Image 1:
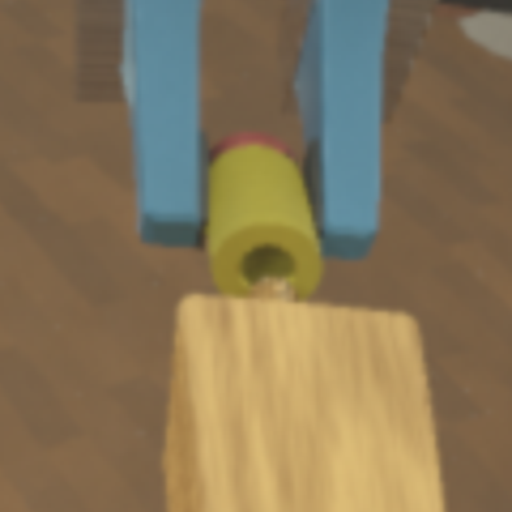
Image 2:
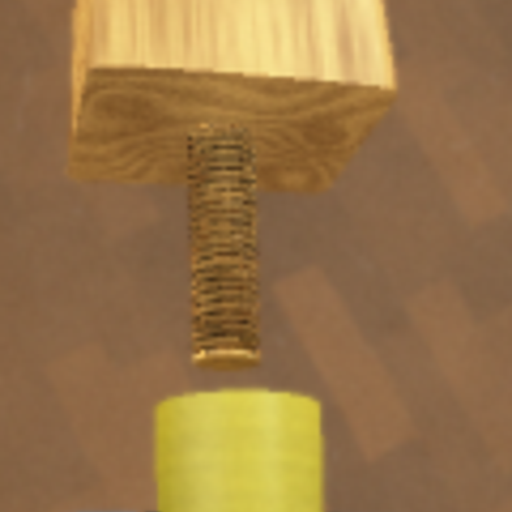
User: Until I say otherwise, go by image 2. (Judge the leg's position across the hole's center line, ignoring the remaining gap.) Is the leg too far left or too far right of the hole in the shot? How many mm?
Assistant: Left, 0.9 mm

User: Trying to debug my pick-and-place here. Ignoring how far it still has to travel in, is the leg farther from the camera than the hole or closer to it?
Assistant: Farther
